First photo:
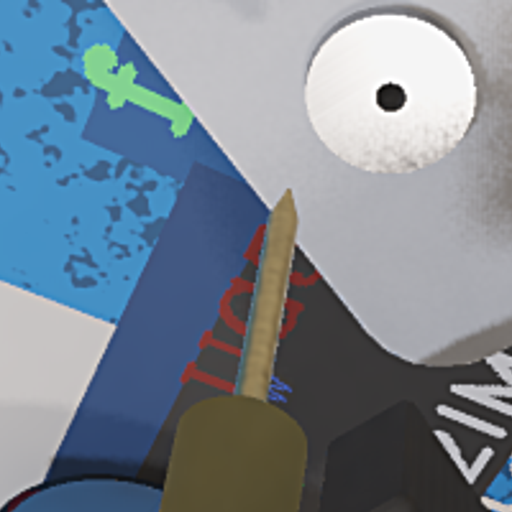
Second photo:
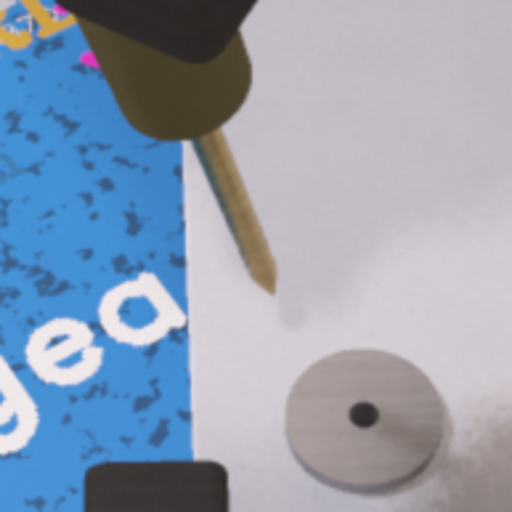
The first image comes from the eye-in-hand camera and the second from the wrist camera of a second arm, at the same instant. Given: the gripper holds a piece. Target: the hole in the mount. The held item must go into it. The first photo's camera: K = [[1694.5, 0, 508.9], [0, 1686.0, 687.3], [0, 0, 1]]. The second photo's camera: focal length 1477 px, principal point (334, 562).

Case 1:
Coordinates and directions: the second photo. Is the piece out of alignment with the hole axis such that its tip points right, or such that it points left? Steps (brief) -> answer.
Tip at (272, 294)
20 mm back along its center line: (209, 142)
If it were straight, that would be at (264, 119)
The difference has a component of 54.5 px left
At about 14.65 px/mm, that's 54.5 / 14.65 = 3.7 mm
Its back end leans asin(3.7 / 20) = 11° that way, so its tip points right
=> right
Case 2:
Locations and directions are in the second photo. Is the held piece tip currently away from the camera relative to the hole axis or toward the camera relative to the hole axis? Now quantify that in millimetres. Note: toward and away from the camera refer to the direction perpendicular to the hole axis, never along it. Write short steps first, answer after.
The second photo: tip at (272, 294), hole at (363, 414)
The first photo: tip at (289, 189), hole at (390, 97)
Let g be the gap along the axis, d the offset away from the second photo's camera, and s the offset to the right in the second photo
s ≈ -7.6 mm
In the second photo it looks 9.3 mm out along the axis: 0.52 g + 0.85 d + 0.05 s = 9.3
In the first photo it looks 6.3 mm out along the axis: 0.46 g - 0.8 d - 0.38 s = 6.3
Solving: g = 13.2 mm, d = 3.3 mm
=> 3.3 mm away
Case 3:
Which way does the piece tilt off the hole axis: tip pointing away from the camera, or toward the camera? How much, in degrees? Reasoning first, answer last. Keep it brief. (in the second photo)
Tip at (272, 294)
20 mm back along its center line: (209, 142)
If it were straight, that would be at (264, 119)
The difference has a component of 18.7 px toward the camera
At about 11.36 px/mm, that's 18.7 / 11.36 = 1.6 mm
Its back end leans asin(1.6 / 20) = 5° that way, so its tip points away from the camera
=> 5 deg away
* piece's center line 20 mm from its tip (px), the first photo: (254, 376)
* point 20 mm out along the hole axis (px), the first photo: (400, 227)
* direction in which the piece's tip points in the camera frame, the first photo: [0.05, -0.83, 0.56]
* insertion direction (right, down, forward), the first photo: [-0.08, -0.73, 0.68]
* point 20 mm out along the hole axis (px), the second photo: (370, 276)
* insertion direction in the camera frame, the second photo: [-0.01, 0.43, 0.90]
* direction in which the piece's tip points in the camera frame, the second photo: [0.18, 0.35, 0.92]
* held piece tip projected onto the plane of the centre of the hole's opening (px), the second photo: (277, 382)
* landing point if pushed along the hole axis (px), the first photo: (290, 106)
